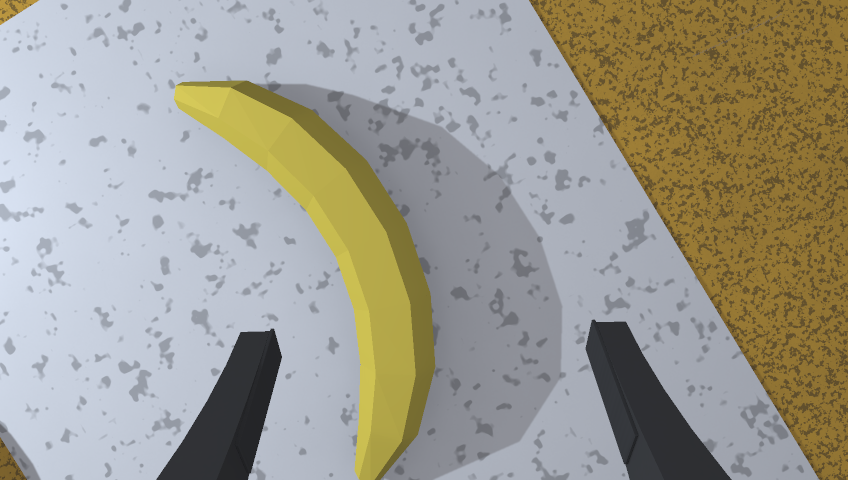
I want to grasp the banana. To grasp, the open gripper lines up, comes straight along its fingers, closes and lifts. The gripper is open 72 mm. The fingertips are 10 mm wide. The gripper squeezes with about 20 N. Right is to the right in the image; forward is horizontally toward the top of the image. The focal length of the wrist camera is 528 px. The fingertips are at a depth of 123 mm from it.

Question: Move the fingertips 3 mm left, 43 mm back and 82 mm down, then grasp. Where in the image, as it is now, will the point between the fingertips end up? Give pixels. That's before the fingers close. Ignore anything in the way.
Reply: (422, 404)

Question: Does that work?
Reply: Yes

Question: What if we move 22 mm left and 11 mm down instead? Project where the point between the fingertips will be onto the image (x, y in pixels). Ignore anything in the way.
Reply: (346, 329)

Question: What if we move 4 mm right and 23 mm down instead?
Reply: (446, 320)

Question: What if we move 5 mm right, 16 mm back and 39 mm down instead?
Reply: (446, 363)
